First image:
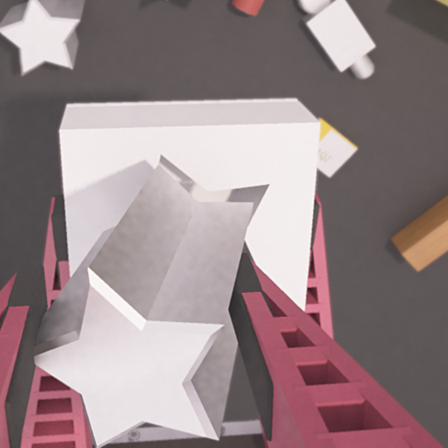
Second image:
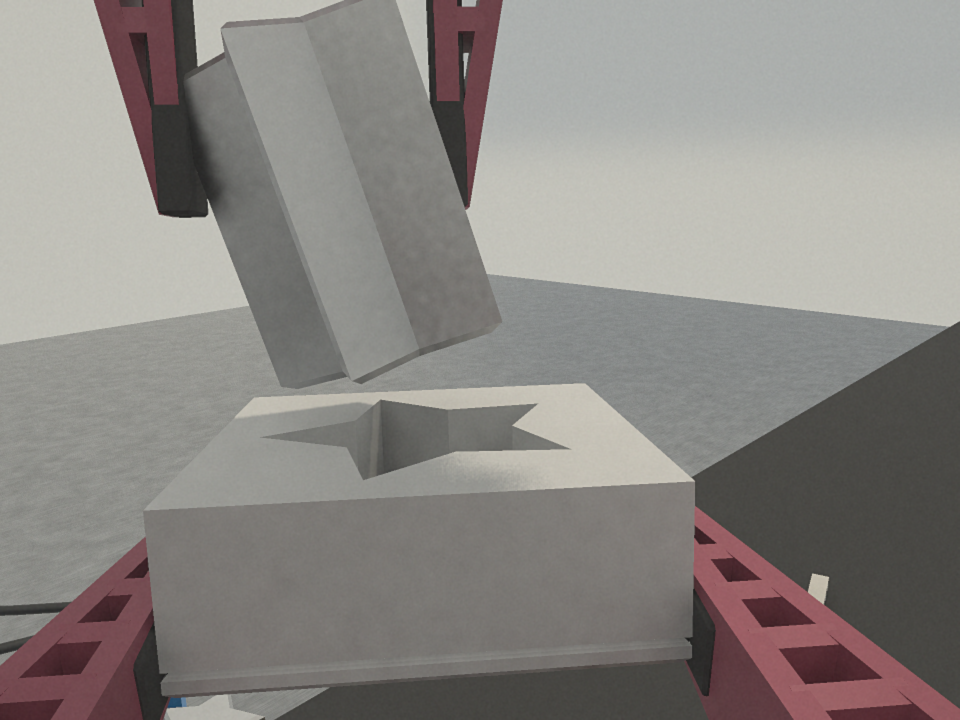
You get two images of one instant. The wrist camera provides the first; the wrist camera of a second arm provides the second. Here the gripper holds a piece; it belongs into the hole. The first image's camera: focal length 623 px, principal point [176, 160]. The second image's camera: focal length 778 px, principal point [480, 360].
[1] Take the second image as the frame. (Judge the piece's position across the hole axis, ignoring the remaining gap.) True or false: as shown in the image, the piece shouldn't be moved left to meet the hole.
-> True
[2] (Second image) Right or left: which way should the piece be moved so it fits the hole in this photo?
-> right
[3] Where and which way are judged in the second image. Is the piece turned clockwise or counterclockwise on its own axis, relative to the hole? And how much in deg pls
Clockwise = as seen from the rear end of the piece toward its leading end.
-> Clockwise, 1 degree
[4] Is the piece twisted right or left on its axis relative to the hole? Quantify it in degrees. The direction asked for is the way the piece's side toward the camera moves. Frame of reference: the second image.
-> Left, 1 degree
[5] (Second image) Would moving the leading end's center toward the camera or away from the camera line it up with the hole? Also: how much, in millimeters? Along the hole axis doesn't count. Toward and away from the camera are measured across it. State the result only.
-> Toward, 6.2 mm
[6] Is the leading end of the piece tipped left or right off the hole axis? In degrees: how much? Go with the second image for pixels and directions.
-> Right, 17 degrees
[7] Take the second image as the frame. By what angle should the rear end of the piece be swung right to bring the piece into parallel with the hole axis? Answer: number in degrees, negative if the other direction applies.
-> 17
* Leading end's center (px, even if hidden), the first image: [184, 238]
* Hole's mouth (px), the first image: [191, 238]
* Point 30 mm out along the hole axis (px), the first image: [205, 303]
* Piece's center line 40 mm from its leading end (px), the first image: [140, 338]
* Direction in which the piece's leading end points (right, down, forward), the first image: [0.21, -0.34, 0.91]
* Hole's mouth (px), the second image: [423, 429]
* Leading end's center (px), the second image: [402, 353]
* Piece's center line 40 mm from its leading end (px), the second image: [313, 106]
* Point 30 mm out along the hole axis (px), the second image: [415, 233]
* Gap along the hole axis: 11.2 mm
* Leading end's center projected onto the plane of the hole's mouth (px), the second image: [405, 421]
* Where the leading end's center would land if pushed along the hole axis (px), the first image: [180, 217]
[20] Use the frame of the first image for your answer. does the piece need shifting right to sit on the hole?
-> yes
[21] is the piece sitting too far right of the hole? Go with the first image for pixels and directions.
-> no
